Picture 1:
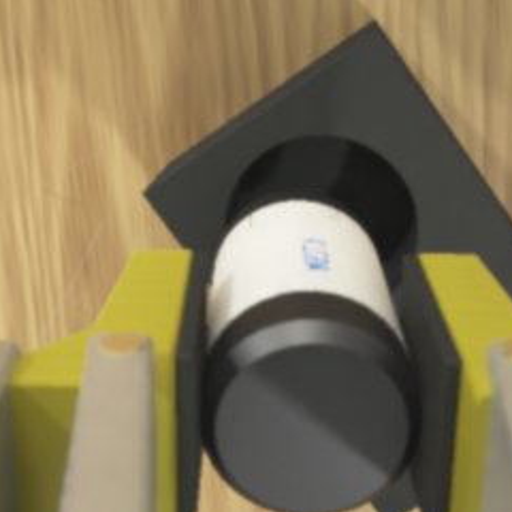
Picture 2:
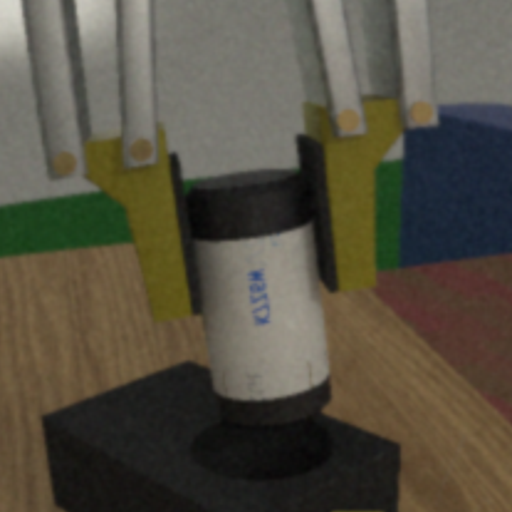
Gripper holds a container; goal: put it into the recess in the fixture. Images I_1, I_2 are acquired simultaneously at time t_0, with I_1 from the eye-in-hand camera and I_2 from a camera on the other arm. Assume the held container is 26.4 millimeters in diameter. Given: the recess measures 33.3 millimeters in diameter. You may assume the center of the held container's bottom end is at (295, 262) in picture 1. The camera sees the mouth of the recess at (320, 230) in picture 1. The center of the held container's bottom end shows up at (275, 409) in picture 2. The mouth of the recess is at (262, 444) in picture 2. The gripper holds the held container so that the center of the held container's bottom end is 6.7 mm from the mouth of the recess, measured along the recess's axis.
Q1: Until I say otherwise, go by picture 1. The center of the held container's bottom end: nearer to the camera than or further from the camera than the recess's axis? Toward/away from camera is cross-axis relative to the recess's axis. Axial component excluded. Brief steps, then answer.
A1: Picture 1: leading end at (295, 262), recess at (320, 230)
Picture 2: leading end at (275, 409), recess at (262, 444)
Let g be the gap along the axis, d the offset away from picture 1's camera, and s the offset to the right in picture 1
s ≈ -3.2 mm
In picture 1 it looks 5.9 mm out along the axis: 0.27 g + 0.96 d + 0.03 s = 5.9
In picture 2 it looks 7.9 mm out along the axis: 0.89 g + 0.46 d + 0.02 s = 7.9
Solving: g = 6.7 mm, d = 4.4 mm
Answer: Further
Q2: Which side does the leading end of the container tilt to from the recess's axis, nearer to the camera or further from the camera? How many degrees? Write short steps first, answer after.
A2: Leading end at (295, 262)
50 mm back along its center line: (310, 416)
If it were straight, that would be at (267, 389)
The difference has a component of 19.2 px further from the camera
At about 7.7 px/mm, that's 19.2 / 7.7 = 2.5 mm
Its tail end leans asin(2.5 / 50) = 3° that way, so its leading end points nearer to the camera
Answer: Nearer, 3°
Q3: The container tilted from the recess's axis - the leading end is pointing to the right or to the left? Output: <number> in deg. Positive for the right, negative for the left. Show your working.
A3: Leading end at (295, 262)
50 mm back along its center line: (310, 416)
If it were straight, that would be at (267, 389)
The difference has a component of 46.5 px to the right
At about 8.43 px/mm, that's 46.5 / 8.43 = 5.5 mm
Its tail end leans asin(5.5 / 50) = 6° that way, so its leading end points to the left
Answer: -6
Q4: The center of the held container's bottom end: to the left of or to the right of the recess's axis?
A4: Left
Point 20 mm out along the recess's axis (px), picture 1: (315, 265)
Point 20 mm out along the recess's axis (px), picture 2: (260, 363)
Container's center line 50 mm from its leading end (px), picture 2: (246, 193)
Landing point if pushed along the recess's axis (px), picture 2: (276, 436)
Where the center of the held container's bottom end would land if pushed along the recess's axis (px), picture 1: (297, 250)
